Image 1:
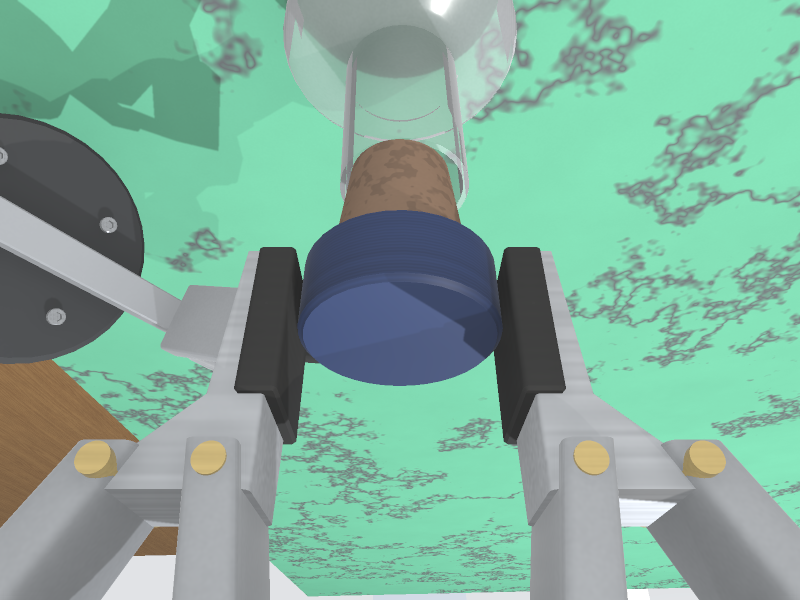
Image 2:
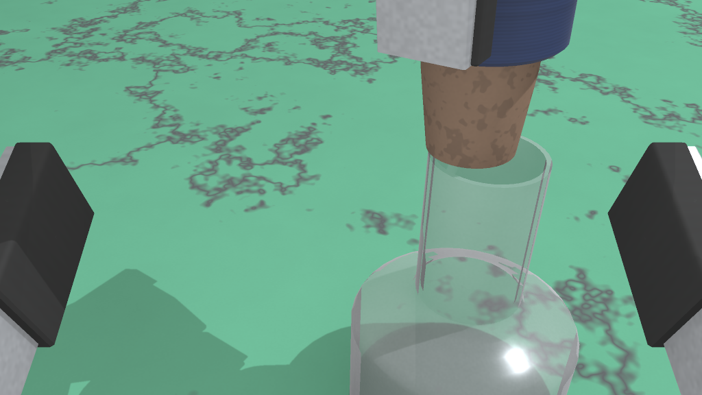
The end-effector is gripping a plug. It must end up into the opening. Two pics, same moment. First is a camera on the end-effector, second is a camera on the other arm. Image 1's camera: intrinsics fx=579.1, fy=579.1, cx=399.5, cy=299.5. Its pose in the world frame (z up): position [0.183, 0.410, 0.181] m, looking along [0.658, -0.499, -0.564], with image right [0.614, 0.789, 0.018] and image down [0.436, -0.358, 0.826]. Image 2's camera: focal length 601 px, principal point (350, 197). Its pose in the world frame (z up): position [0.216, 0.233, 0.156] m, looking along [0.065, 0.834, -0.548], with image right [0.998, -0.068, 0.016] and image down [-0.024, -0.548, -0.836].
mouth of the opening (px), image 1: (404, 189)
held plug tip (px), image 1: (400, 178)
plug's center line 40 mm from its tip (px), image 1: (400, 334)
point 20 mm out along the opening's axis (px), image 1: (406, 259)
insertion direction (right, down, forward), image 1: [-0.02, -0.83, 0.56]
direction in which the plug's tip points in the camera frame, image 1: [0.00, -0.81, 0.59]
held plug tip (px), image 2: (470, 146)
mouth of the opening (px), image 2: (489, 155)
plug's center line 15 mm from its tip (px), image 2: (476, 87)
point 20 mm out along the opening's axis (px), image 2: (502, 75)
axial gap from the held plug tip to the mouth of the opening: 1 mm
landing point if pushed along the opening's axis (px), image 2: (469, 151)
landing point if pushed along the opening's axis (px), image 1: (399, 174)
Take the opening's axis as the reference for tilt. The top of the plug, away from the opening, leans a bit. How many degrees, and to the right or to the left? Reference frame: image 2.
2° to the left
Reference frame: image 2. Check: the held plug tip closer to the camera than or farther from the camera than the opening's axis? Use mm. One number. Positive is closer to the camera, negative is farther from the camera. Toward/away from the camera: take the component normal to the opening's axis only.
-1
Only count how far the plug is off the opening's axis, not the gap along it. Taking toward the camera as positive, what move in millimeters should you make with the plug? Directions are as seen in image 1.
-5 mm
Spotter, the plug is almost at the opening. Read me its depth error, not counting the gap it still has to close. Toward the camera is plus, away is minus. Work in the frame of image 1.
+5 mm
